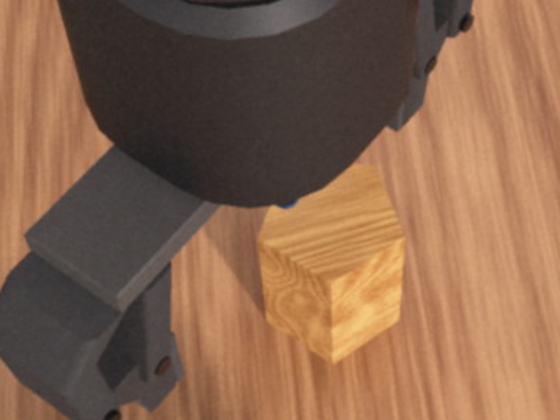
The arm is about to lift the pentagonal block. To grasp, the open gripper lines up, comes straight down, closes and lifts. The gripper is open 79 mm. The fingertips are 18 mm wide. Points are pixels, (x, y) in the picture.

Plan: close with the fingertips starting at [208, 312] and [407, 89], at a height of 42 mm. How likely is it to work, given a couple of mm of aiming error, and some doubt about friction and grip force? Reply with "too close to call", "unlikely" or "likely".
too close to call
